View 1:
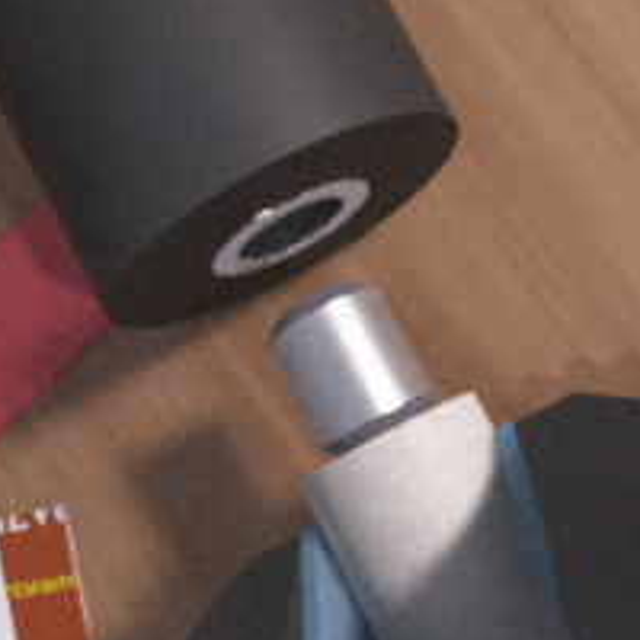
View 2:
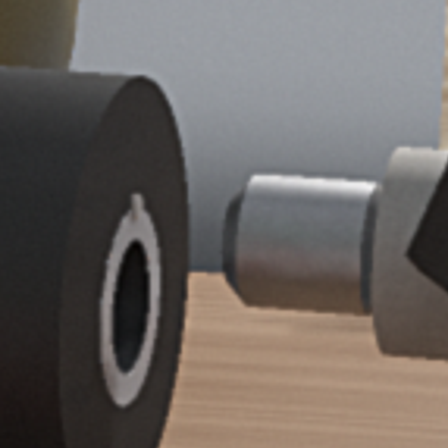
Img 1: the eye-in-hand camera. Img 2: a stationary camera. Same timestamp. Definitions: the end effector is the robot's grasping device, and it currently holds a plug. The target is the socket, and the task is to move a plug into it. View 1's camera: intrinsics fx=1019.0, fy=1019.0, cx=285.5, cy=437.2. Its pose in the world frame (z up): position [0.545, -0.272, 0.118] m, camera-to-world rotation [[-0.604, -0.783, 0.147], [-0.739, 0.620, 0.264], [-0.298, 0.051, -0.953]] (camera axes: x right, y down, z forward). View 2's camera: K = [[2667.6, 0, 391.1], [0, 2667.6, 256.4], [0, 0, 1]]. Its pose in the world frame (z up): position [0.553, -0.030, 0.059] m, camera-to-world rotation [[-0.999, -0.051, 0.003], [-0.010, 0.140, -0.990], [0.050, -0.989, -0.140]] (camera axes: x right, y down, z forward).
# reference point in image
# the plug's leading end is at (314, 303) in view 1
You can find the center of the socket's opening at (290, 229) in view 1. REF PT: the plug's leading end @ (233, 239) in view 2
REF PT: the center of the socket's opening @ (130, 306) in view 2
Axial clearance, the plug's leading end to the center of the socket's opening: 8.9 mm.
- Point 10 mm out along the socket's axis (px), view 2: (242, 315)
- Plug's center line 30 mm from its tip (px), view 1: (469, 598)
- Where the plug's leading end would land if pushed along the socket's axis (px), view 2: (133, 231)
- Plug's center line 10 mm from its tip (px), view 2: (347, 248)
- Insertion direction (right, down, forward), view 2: [-0.98, -0.08, 0.19]

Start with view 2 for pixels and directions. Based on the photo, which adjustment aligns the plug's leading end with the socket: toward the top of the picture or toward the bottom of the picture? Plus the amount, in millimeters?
Down, 6.5 mm
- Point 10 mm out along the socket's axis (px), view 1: (337, 318)

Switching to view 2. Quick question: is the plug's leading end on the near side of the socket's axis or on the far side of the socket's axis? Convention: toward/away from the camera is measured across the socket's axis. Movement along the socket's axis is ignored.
Near side
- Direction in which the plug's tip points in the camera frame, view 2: [-0.98, -0.08, 0.19]
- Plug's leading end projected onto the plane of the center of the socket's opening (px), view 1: (270, 219)
